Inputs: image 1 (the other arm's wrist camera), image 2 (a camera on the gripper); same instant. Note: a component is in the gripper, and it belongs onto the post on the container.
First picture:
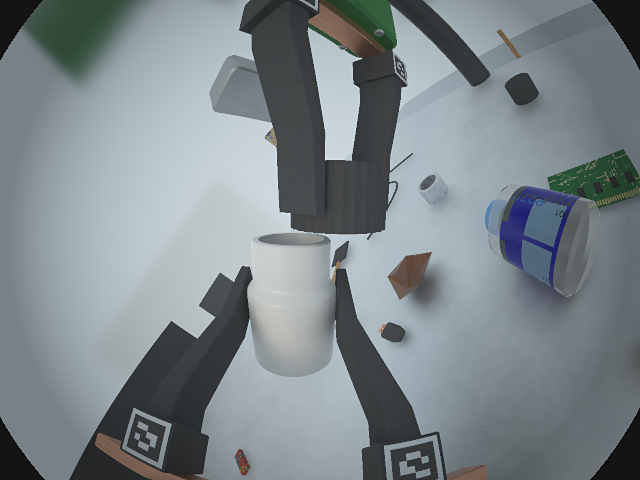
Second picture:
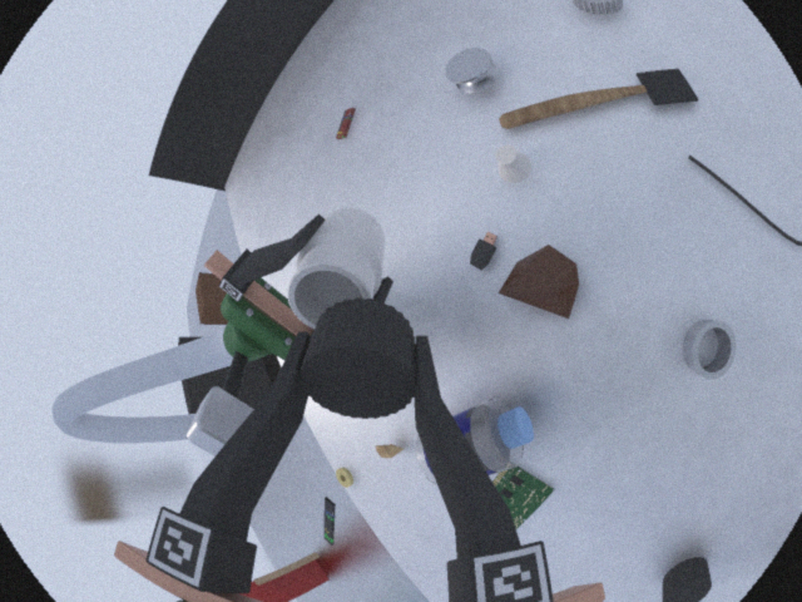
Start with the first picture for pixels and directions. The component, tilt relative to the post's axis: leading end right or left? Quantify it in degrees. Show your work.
Leading end at (337, 226)
20 mm back along its center line: (338, 178)
If it were straight, that would be at (338, 178)
The difference has a component of 0.4 px left
At about 2.44 px/mm, that's 0.4 / 2.44 = 0.2 mm
Its tail end leans asin(0.2 / 20) = 1° that way, so its leading end points right
Final answer: 1° right
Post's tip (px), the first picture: (290, 238)
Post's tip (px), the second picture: (328, 301)
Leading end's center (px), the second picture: (364, 338)
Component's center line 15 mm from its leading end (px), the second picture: (360, 367)
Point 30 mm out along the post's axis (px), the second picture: (309, 359)
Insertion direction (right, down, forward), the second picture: [0.00, -0.57, 0.82]
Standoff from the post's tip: 5.2 mm
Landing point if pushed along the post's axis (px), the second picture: (365, 330)
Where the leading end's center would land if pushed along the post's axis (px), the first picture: (337, 238)
